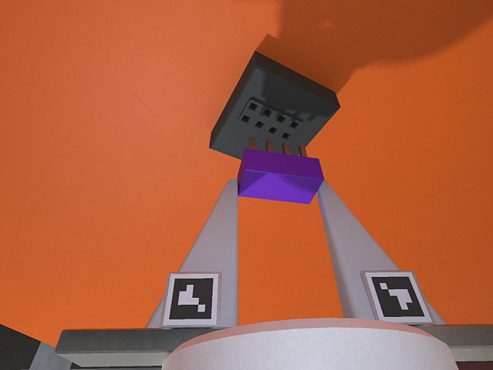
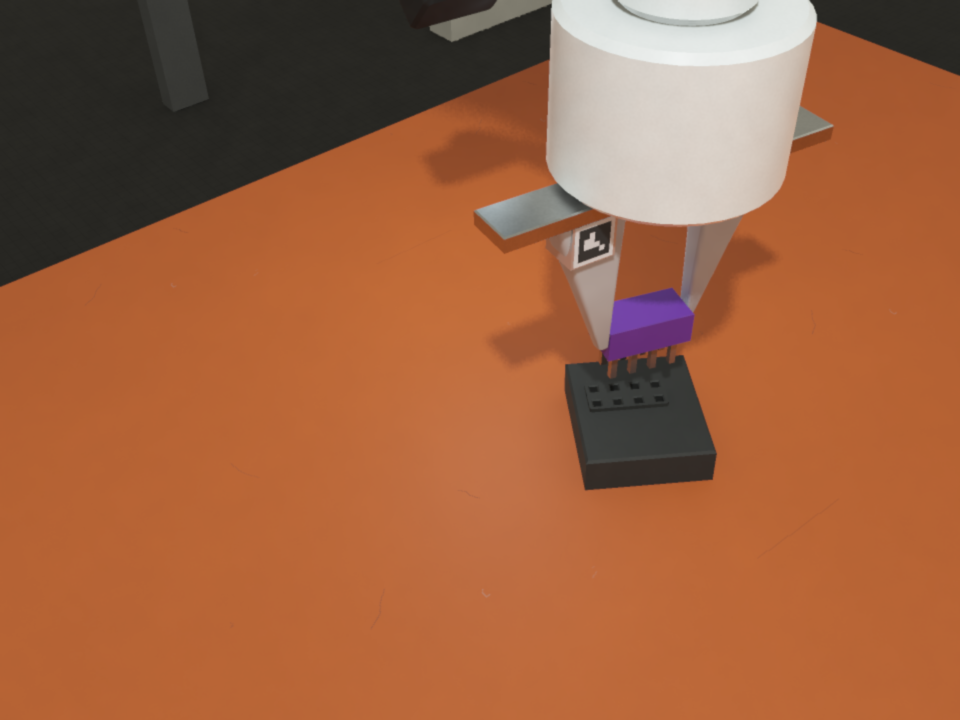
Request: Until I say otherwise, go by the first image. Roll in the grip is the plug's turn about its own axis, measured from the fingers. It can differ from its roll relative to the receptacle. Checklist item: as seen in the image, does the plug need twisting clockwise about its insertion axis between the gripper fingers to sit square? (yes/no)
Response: No
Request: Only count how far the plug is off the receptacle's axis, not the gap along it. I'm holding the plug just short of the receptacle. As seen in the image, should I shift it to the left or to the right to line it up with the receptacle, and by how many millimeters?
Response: To the left, 0.9 mm
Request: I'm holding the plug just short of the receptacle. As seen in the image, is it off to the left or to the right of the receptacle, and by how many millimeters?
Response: To the right, 0.9 mm
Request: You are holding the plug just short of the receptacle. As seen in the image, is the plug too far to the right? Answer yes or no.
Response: Yes
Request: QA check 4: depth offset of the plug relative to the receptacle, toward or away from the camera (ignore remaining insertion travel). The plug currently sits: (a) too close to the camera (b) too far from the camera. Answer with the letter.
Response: b
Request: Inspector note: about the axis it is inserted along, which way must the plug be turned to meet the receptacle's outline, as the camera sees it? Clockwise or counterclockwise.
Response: clockwise
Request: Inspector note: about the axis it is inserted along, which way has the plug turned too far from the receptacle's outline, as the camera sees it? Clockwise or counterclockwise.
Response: counterclockwise
